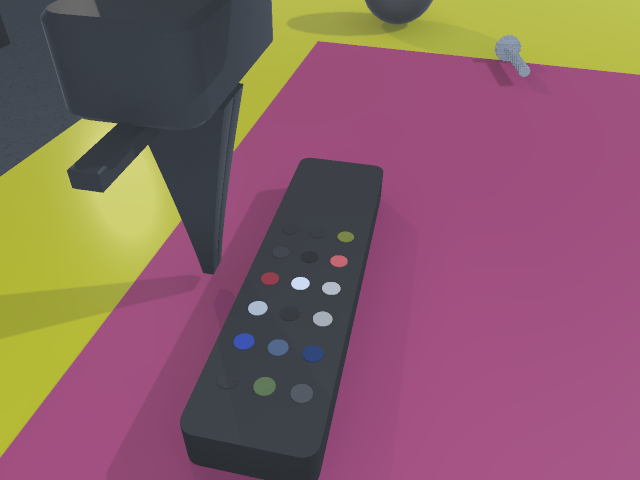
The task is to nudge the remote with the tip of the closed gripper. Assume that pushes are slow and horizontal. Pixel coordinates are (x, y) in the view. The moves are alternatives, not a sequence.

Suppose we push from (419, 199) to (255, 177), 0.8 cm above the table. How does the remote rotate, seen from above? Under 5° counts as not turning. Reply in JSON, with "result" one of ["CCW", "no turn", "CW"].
{"result": "CCW"}

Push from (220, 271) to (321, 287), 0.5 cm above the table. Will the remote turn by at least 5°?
No.

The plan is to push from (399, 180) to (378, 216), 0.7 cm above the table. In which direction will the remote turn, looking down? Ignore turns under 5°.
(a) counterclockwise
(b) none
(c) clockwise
b

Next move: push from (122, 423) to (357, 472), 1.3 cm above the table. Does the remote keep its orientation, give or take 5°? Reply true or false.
false

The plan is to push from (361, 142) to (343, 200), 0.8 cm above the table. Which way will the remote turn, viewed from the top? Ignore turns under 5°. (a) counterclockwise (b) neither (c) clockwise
b

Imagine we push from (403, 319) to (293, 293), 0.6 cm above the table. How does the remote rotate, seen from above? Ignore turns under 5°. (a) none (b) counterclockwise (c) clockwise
c

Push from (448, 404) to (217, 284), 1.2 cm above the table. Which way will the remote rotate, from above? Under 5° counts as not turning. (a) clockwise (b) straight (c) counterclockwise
a

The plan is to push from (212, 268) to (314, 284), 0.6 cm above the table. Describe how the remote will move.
It slides along with almost no turn.
